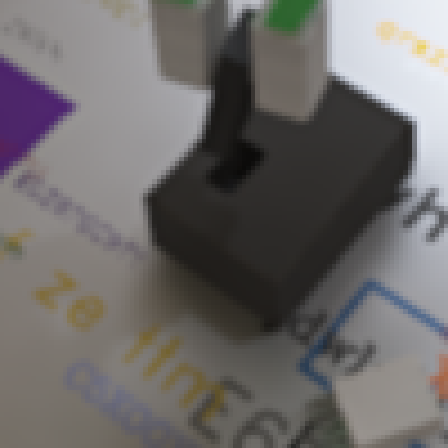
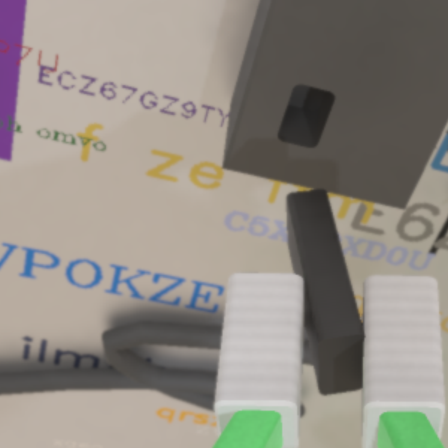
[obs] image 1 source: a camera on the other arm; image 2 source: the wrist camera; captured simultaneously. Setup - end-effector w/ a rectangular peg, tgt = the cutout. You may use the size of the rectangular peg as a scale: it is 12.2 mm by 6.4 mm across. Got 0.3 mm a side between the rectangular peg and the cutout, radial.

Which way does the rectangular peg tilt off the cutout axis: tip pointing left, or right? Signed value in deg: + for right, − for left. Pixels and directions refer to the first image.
-11
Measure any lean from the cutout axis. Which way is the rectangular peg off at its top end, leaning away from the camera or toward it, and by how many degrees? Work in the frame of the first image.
Toward the camera, 2°
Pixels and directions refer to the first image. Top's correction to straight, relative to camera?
2° away from the camera.
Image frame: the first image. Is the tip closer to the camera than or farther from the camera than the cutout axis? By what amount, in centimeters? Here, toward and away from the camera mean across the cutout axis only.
Closer, 0.5 cm
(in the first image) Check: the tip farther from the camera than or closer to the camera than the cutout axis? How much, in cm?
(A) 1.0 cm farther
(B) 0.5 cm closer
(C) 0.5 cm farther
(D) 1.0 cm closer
B
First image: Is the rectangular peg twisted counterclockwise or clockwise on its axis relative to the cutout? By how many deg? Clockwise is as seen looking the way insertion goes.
Counterclockwise, 16°
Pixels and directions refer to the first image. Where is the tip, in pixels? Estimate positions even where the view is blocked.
[224, 131]
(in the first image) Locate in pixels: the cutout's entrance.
[235, 166]
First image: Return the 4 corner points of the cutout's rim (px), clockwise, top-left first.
[241, 136], [269, 153], [229, 196], [202, 179]
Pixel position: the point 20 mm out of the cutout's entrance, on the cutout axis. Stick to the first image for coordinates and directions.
[230, 106]
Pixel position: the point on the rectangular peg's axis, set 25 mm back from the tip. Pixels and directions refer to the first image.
[244, 52]
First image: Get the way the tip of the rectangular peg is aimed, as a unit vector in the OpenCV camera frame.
[-0.16, 0.65, 0.74]
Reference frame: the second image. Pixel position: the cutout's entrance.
[305, 117]
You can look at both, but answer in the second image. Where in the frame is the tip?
[307, 219]
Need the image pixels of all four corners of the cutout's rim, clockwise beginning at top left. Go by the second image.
[294, 82], [337, 93], [316, 149], [275, 140]
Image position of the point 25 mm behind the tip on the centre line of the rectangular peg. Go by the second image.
[335, 339]
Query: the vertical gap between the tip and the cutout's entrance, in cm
1.9 cm
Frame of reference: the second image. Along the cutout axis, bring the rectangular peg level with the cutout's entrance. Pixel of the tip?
[311, 140]
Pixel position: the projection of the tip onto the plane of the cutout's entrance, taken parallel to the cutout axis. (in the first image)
[229, 187]
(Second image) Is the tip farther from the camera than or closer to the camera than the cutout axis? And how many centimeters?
Farther, 0.5 cm
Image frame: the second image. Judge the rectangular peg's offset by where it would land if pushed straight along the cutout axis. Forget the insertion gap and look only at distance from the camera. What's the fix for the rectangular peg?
Move it toward the camera.
